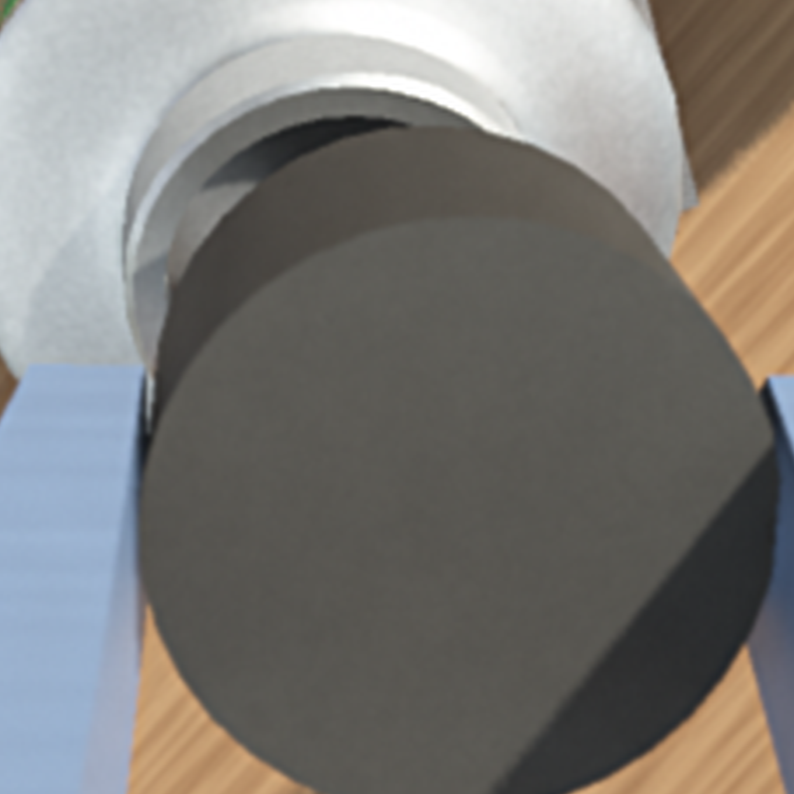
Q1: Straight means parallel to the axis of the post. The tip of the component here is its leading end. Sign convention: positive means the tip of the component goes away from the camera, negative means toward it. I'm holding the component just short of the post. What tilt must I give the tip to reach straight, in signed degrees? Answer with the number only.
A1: -9.8
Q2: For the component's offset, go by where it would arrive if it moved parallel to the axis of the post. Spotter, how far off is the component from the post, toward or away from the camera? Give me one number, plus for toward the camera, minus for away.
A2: -2 mm
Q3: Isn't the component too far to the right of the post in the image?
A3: Yes
